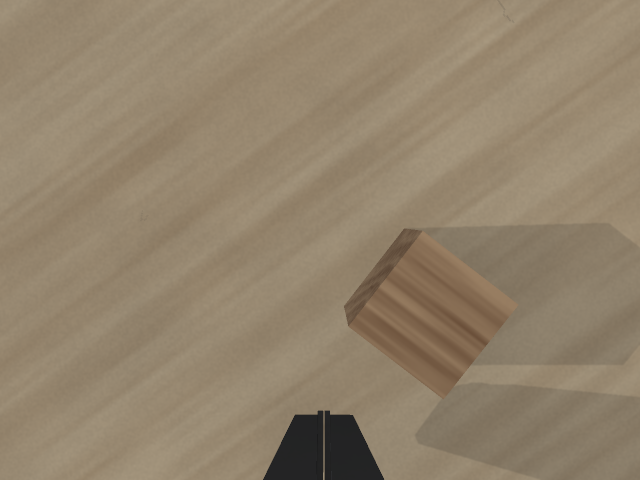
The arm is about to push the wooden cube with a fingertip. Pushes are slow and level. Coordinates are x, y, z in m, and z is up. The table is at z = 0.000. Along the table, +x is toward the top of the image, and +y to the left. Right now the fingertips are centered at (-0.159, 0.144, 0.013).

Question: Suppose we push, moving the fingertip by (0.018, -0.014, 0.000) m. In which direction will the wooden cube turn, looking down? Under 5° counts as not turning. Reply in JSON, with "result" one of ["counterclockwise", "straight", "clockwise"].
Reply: {"result": "straight"}

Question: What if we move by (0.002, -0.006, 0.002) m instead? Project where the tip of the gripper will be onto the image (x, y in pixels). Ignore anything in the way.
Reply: (354, 433)

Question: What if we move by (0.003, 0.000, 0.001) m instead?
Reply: (323, 426)
